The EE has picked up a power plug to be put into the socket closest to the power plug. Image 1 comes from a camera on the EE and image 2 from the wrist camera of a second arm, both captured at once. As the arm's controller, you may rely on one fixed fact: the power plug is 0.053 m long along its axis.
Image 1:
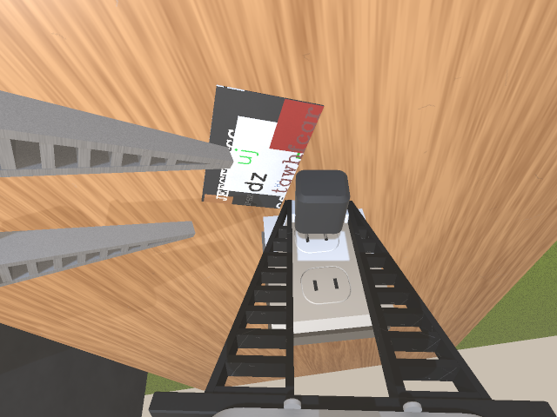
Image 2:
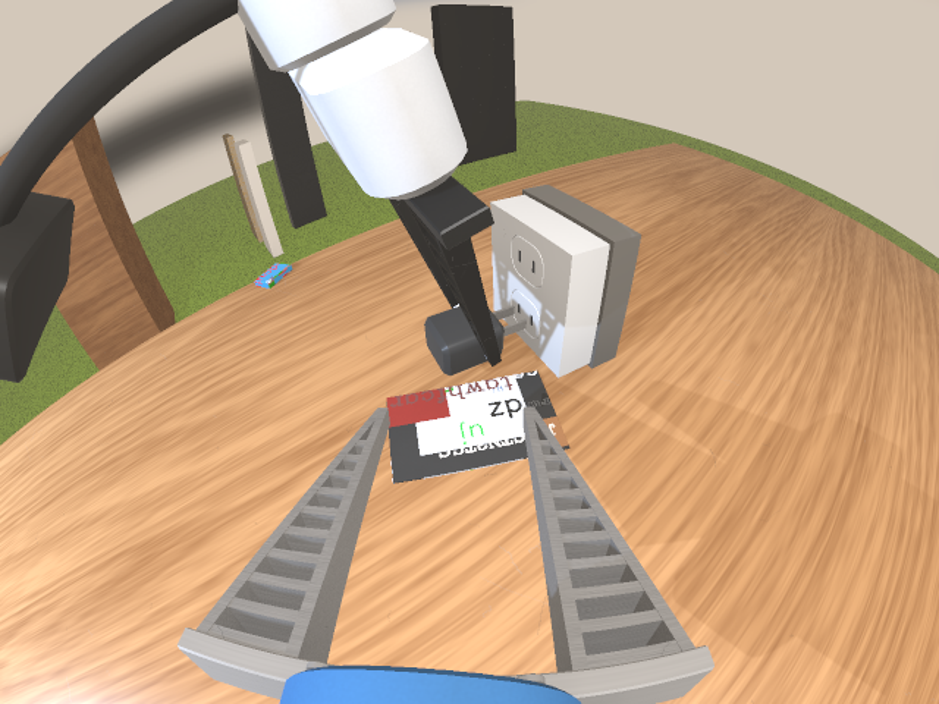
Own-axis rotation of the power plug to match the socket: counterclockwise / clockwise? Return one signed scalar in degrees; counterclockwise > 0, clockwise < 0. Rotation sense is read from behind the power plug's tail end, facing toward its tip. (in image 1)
7
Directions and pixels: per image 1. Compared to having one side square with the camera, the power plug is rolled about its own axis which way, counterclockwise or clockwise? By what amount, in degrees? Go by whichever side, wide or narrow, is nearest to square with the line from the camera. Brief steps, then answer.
Across its tip, its midline runs from (304, 234) to (326, 234)
Square to the camera, that would run from (304, 233) to (326, 236)
So it's rolled about 9° counterclockwise
So: Counterclockwise, 9 deg
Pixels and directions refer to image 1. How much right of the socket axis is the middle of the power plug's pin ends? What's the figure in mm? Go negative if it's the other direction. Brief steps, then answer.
Tip at (315, 234), socket at (316, 236)
Gap along the axis ≈ 4.3 mm
Pushed straight in, it lands at (314, 238)
Its miss has a component of 1.2 px left
Scale that way ≈ 1.48 px/mm
Offset = 1.2 / 1.48 = 0.8 mm
So: -0.8
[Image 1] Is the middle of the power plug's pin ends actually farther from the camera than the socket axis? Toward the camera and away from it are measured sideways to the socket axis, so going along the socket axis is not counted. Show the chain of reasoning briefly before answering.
Image 1: tip at (315, 234), socket at (316, 236)
Image 2: tip at (519, 316), socket at (525, 314)
Let g be the gap along the axis, d the offset away from image 1's camera, and s the offset to the right in image 1
s ≈ -0.8 mm
In image 1 it looks 1.3 mm out along the axis: 0.54 g + 0.84 d = 1.3
In image 2 it looks 3.2 mm out along the axis: 0.9 g + 0.38 d + 0.23 s = 3.2
Solving: g = 4.3 mm, d = -1.2 mm
So: No
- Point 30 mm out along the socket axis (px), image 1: (320, 210)
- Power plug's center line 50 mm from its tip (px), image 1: (322, 185)
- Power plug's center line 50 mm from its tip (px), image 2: (438, 346)
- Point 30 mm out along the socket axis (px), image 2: (478, 331)
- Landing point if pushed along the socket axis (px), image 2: (526, 314)
